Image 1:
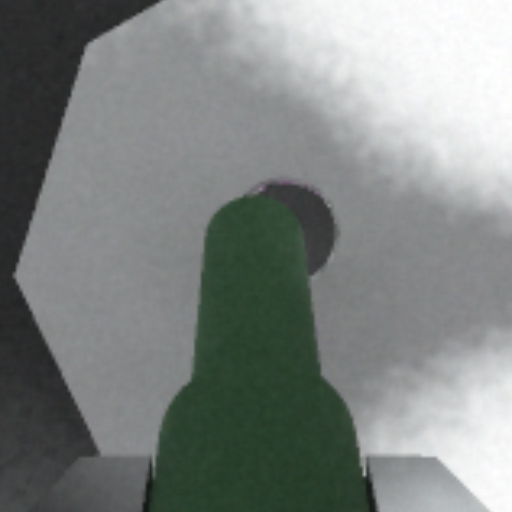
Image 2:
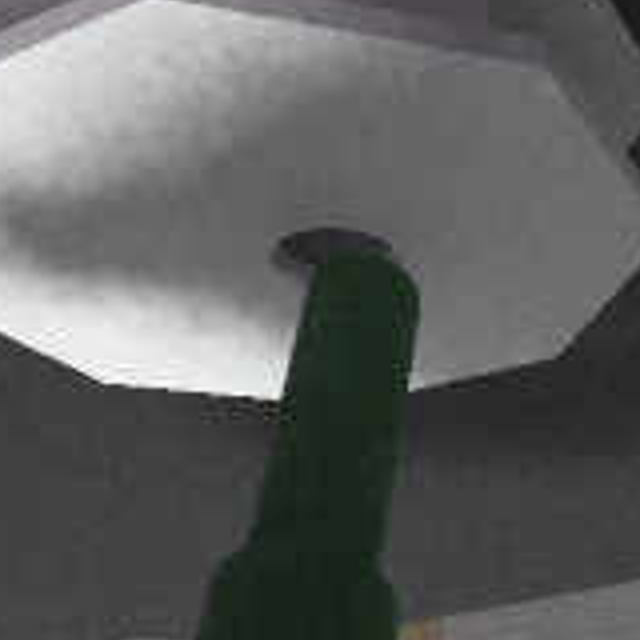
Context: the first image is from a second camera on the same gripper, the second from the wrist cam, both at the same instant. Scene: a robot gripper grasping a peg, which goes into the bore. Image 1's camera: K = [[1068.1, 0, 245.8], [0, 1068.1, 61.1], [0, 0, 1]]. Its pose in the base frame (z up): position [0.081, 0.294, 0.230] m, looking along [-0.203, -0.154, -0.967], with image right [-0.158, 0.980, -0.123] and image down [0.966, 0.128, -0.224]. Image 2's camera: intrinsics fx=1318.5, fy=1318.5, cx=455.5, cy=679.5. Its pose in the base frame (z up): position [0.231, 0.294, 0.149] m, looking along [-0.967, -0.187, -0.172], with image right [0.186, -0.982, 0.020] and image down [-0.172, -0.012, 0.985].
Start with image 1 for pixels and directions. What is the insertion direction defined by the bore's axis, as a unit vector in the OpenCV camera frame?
[0.12, 0.22, 0.97]
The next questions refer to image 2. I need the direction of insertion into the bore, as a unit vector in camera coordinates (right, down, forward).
[-0.02, -0.98, 0.17]
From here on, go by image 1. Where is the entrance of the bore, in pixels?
[284, 231]
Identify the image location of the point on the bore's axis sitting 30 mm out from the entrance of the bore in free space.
[263, 215]
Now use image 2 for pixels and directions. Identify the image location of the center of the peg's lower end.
[364, 298]
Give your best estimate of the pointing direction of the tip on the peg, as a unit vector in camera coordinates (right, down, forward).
[0.08, -0.80, 0.60]
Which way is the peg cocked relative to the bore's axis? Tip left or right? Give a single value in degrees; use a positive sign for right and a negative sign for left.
8
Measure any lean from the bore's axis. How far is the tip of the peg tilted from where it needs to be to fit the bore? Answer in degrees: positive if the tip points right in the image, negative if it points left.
+8°
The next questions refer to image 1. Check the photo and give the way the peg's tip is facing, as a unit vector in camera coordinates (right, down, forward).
[0.00, -0.24, 0.97]
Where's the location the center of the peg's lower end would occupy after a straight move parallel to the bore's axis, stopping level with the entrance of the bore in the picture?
[258, 242]
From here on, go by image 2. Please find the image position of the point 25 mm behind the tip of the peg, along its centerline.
[338, 432]
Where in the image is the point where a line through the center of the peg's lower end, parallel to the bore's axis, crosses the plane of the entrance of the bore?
[363, 255]
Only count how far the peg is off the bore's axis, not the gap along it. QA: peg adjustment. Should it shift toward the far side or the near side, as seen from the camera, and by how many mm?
Far side, 1.8 mm
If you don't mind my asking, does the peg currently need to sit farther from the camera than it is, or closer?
farther
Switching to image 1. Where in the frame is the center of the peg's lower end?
[254, 240]
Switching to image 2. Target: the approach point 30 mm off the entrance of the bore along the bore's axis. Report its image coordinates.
[334, 484]
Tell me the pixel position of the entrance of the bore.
[333, 261]
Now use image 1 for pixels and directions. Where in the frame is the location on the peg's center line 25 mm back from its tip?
[255, 321]
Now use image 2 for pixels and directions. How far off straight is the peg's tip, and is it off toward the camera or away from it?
27°, away from the camera
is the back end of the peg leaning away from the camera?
no
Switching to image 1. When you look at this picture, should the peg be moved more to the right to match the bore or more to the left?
right
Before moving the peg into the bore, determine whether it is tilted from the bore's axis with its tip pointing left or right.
Left
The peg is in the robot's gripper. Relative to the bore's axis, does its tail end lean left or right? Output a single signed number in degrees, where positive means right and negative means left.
6
